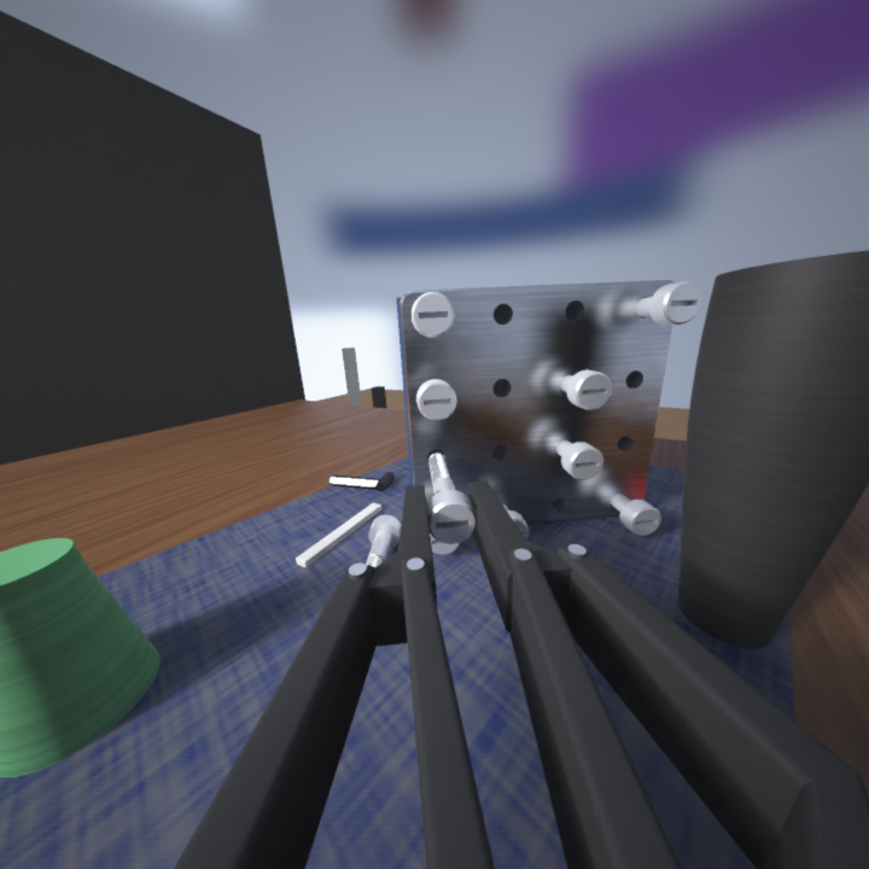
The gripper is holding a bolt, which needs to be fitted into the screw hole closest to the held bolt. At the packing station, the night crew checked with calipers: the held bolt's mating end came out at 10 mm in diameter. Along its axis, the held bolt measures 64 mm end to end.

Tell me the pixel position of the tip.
[437, 460]

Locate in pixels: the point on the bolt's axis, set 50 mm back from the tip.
[448, 505]

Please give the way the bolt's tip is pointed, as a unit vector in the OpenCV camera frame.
[-0.08, -0.30, 0.95]

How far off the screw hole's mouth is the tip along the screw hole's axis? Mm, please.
7.4 mm

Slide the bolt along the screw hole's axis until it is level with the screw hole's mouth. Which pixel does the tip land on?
[436, 456]

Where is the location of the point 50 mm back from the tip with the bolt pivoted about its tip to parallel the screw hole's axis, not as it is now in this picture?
[448, 505]

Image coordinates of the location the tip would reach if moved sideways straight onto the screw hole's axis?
[437, 462]

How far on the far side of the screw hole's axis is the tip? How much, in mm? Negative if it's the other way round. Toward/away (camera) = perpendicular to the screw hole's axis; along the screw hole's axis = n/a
-1.1
